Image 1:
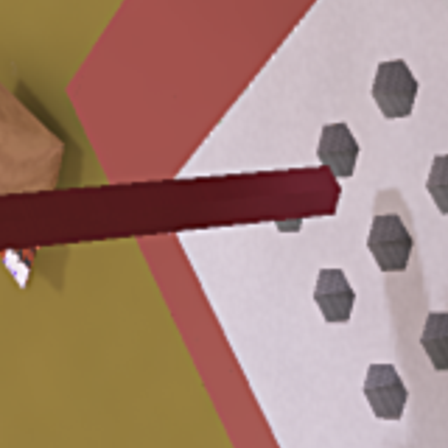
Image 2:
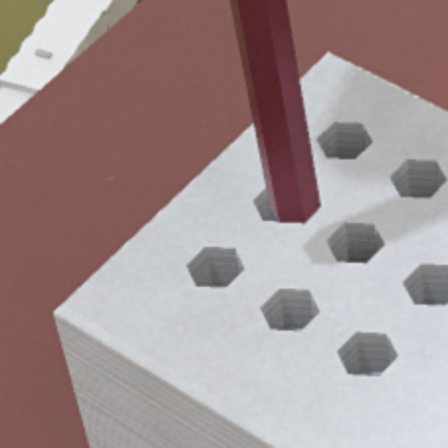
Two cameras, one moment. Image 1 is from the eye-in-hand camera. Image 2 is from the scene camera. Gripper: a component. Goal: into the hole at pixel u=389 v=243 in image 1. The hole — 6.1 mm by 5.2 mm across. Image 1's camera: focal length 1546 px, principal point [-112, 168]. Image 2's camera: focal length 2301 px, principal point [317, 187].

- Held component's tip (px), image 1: [324, 191]
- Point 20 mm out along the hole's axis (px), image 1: [215, 269]
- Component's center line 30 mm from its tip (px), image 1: [42, 219]
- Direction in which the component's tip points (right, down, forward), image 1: [0.89, -0.07, 0.45]
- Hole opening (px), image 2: [355, 242]
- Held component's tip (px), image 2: [295, 208]
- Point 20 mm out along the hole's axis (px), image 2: [339, 102]
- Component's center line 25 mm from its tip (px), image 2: [261, 20]
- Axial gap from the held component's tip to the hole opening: 7.3 mm
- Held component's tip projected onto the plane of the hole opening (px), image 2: [302, 257]
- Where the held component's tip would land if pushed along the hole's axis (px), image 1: [385, 183]
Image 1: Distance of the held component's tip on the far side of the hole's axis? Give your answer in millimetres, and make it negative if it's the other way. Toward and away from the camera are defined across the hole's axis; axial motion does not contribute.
-0.8
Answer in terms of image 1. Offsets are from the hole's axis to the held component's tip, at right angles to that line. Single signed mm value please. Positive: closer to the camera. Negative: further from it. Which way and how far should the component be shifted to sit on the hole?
-0.8
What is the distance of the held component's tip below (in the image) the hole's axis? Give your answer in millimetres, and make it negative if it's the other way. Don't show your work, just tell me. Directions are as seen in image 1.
-5.5
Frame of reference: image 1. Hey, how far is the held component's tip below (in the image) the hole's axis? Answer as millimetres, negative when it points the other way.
-5.5
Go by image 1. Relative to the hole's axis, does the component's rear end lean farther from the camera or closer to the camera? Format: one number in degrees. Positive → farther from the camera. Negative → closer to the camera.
-1
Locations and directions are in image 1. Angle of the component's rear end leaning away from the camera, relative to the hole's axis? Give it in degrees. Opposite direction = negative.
-1
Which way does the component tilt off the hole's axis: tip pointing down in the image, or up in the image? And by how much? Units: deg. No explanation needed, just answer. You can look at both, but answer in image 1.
Down, 1°
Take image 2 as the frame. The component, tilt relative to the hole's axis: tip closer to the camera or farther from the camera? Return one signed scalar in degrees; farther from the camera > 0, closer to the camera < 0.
-1
